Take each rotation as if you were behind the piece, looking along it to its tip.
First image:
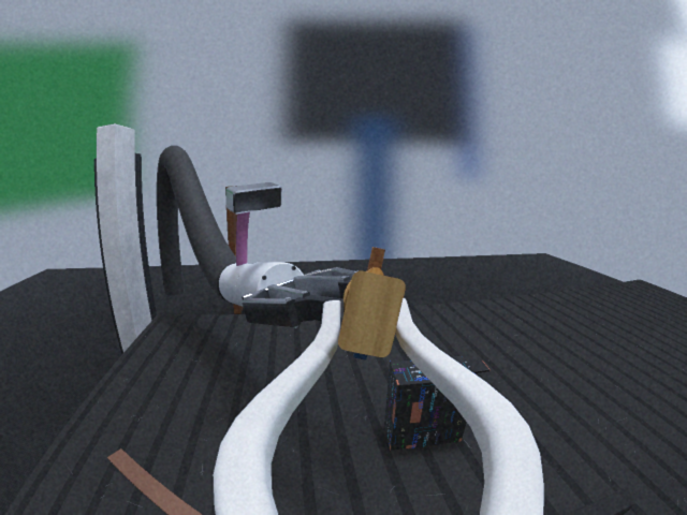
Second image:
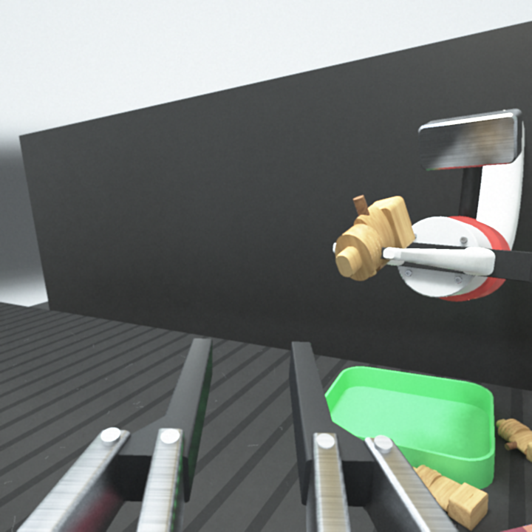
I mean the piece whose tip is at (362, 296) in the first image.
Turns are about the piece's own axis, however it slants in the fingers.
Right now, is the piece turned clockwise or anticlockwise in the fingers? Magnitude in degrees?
clockwise, 15 degrees
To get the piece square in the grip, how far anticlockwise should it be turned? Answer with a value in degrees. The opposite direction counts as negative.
15
